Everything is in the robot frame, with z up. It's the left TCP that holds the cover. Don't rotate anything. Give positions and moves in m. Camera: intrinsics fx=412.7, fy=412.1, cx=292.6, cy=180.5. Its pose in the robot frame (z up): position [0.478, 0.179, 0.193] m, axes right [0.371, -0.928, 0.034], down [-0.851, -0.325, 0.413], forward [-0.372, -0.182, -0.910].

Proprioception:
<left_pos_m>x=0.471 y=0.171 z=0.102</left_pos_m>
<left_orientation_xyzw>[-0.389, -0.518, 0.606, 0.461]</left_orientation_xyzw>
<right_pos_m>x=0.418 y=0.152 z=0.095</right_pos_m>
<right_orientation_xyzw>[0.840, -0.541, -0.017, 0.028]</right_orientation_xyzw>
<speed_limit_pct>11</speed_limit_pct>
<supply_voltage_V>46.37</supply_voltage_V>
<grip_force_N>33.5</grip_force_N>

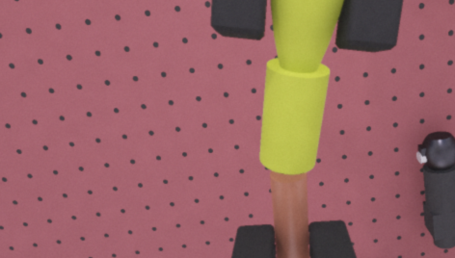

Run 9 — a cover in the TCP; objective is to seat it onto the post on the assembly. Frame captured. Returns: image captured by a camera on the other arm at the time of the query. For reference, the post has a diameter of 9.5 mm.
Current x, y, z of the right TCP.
x=0.418 y=0.152 z=0.095
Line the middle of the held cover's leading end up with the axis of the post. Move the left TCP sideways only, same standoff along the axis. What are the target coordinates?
x=0.471 y=0.171 z=0.102
